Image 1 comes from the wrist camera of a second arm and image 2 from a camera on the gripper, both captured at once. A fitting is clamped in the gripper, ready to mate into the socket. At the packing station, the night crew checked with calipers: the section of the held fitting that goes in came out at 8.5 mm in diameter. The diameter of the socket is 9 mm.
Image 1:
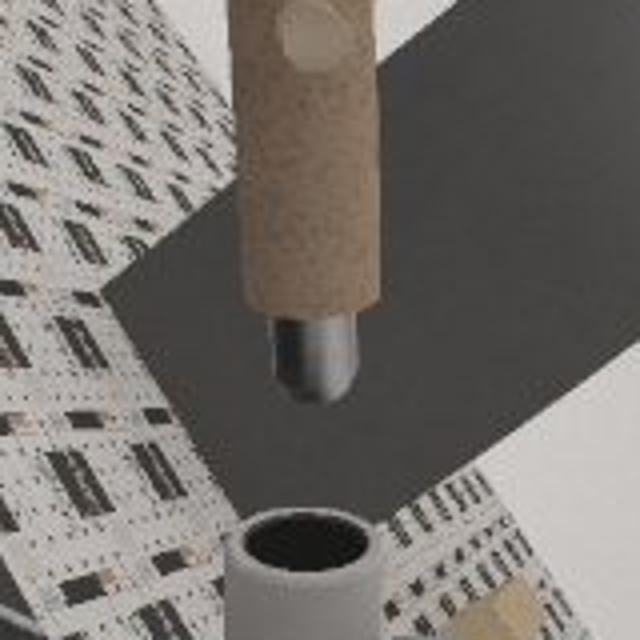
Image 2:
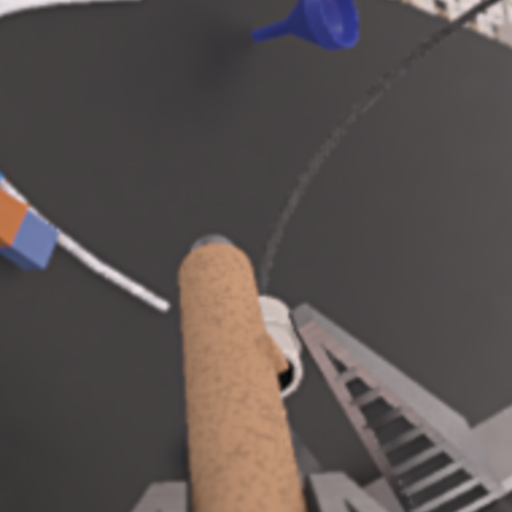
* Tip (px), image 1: [315, 388]
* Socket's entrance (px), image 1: [305, 540]
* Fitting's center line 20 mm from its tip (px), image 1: [309, 198]
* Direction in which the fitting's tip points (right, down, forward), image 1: [0.07, 0.93, 0.35]
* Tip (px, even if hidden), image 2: [212, 249]
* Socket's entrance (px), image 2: [273, 375]
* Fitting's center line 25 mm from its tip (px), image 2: [222, 318]
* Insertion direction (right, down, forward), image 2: [0.01, -0.37, 0.93]
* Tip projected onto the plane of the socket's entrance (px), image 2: [211, 248]
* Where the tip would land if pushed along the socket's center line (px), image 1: [315, 395]
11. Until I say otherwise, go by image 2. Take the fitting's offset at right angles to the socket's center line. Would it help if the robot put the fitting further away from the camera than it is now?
Yes
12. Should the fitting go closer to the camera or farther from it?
Farther
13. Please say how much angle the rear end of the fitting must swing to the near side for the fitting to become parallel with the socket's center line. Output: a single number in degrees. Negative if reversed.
7
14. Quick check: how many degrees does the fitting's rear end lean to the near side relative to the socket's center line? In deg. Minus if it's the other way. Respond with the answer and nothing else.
-7
